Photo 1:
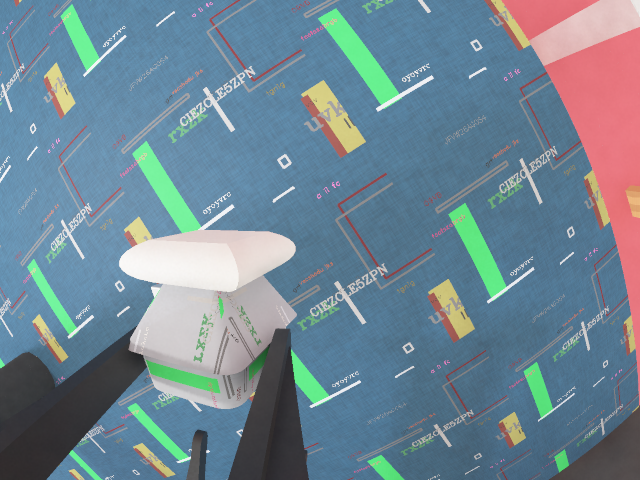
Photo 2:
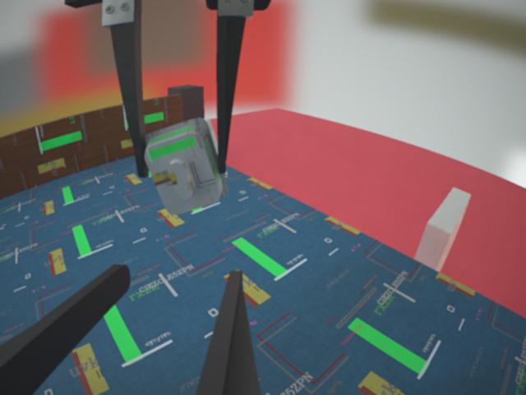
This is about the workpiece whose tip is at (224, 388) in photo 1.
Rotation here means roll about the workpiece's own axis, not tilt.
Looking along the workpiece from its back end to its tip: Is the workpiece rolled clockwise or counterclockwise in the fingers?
Clockwise

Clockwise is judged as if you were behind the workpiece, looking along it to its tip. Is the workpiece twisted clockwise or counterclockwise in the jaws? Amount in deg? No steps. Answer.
Clockwise, 15°
